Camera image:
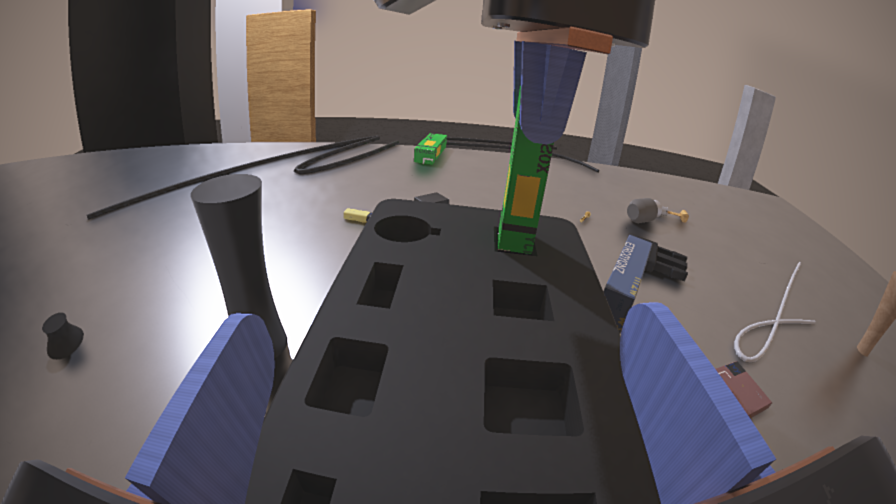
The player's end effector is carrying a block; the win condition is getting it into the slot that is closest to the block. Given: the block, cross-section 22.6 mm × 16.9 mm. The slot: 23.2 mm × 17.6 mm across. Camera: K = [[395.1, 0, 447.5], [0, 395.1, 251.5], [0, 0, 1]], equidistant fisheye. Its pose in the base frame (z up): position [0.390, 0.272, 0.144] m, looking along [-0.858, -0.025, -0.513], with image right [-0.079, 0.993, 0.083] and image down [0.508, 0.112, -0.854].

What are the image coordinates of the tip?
(514, 240)
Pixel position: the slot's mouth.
(514, 240)
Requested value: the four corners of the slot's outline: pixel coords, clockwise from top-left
(497, 228), (528, 232), (533, 253), (498, 249)
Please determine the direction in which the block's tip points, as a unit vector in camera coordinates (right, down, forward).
[-0.08, 0.85, 0.51]
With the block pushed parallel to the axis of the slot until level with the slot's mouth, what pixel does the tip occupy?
(514, 241)
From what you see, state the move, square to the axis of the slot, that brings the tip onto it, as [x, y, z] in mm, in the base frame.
[-0.7, 0.1, 0.0]
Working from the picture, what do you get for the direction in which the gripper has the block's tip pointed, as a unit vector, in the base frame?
[0.00, 0.00, -1.00]
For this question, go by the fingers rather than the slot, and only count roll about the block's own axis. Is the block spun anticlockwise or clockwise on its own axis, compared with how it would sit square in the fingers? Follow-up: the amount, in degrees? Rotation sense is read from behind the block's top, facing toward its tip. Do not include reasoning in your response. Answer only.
5° clockwise
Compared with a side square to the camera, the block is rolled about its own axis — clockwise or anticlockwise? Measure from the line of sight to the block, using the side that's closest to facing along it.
anticlockwise
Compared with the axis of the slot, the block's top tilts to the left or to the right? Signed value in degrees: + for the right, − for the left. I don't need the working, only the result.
0
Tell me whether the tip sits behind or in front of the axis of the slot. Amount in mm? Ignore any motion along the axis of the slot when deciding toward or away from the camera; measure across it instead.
0.7 mm in front
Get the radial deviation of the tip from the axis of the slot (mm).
0.7
